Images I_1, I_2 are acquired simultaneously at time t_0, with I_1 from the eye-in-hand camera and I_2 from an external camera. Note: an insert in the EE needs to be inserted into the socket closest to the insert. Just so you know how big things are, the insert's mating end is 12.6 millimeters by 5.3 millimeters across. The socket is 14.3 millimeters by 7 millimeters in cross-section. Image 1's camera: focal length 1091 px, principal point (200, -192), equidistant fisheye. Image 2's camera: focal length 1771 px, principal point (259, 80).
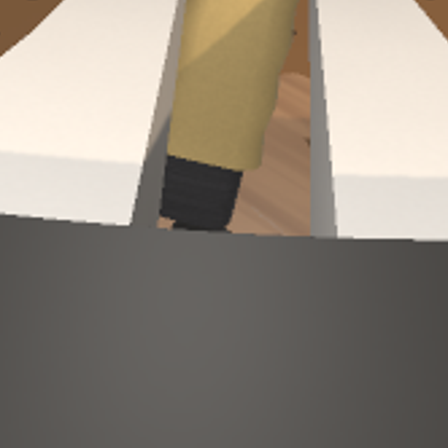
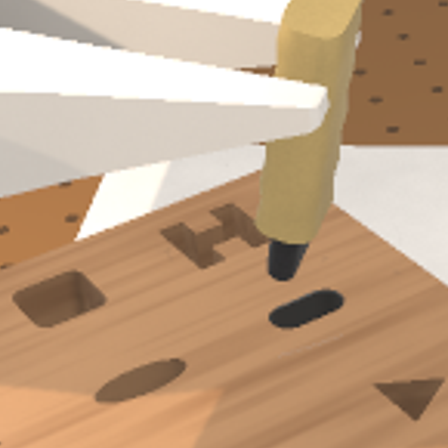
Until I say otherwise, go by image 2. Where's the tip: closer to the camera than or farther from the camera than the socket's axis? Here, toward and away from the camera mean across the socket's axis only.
farther
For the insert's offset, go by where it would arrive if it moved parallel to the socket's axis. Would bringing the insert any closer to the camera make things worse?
No
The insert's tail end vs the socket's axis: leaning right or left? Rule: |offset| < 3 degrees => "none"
right
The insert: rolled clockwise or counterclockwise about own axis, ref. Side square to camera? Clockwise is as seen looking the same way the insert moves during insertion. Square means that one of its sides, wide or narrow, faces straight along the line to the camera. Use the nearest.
clockwise
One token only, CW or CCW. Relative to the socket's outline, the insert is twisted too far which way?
CCW
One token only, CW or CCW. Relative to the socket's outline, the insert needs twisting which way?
CW
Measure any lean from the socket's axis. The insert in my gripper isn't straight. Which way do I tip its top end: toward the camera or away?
Away from the camera.
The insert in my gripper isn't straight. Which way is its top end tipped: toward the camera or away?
Toward the camera.
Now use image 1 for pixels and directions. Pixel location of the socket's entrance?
(209, 239)
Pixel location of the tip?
(190, 215)
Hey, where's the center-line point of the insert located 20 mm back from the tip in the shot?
(216, 103)
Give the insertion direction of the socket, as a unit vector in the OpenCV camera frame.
[0.00, 0.93, 0.37]
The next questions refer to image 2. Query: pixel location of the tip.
(287, 257)
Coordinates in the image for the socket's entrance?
(306, 308)
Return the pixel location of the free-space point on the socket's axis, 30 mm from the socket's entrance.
(295, 163)
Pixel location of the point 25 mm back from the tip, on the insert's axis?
(301, 156)
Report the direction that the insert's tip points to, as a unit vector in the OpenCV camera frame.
[-0.08, 0.75, 0.66]
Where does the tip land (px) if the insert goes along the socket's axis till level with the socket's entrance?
(291, 297)
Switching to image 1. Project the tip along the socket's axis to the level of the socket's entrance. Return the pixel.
(190, 254)
